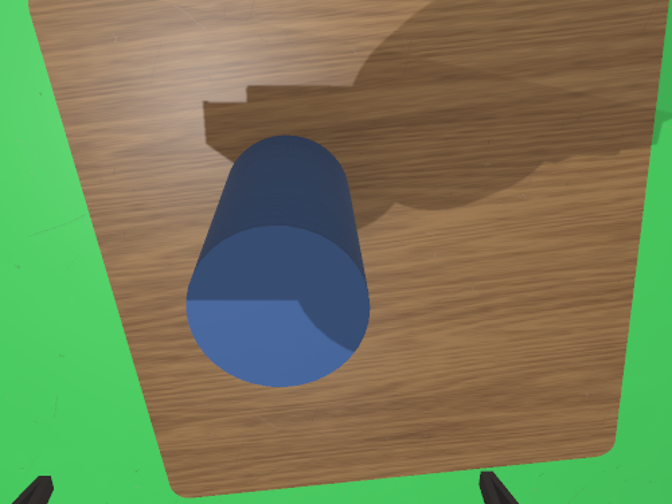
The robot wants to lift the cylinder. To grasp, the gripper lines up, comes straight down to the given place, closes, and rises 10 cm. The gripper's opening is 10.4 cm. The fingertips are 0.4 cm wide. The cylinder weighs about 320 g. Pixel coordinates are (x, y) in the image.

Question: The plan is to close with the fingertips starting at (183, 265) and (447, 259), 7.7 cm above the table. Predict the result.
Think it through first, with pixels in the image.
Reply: Way in: clear.
The fingers overlap it by 4.1 cm from their tips.
Width at the pads: 6.1 cm
Once gripped, the pads press on it head-on.
Weight: about 320 g
Center of mass: (283, 243), 0.4 cm horizontally from the middle of where it's gripped
The pads can hold that.
Answer: It's held firmly, and lifts cleanly.
